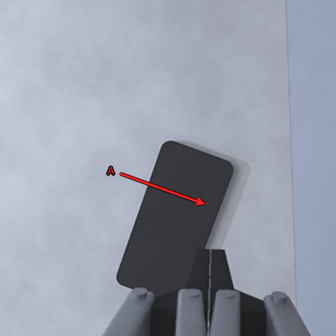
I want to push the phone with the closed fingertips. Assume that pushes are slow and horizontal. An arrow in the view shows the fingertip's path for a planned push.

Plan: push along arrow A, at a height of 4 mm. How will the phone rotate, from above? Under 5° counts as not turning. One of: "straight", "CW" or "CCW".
CW
